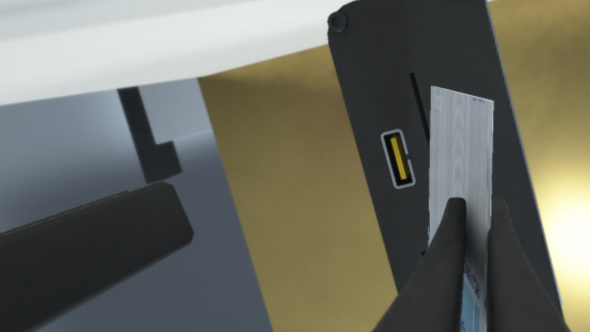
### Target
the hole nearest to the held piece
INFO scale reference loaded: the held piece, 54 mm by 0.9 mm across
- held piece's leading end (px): [430, 170]
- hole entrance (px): [432, 150]
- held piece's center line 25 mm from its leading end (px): [441, 185]
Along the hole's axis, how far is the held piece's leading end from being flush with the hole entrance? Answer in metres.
Unclear from nearly end-on: probably 0.0000 to 0.0210 m. A look from the side would help.
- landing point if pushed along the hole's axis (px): [434, 161]
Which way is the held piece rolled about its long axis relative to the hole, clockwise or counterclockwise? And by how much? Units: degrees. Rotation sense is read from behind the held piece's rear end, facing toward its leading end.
clockwise, 15.8°
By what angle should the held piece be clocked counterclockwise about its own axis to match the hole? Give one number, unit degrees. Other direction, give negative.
15.8
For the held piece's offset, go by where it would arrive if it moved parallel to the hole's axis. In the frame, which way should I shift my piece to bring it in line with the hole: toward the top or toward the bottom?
top
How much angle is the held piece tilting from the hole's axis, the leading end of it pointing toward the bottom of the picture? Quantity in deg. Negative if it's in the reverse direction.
2.9
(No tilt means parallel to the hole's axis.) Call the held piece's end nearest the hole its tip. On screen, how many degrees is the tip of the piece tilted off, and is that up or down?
2.9°, down
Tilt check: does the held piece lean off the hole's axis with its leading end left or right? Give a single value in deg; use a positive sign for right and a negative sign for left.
-12.8
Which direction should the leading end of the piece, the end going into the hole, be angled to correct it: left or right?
right
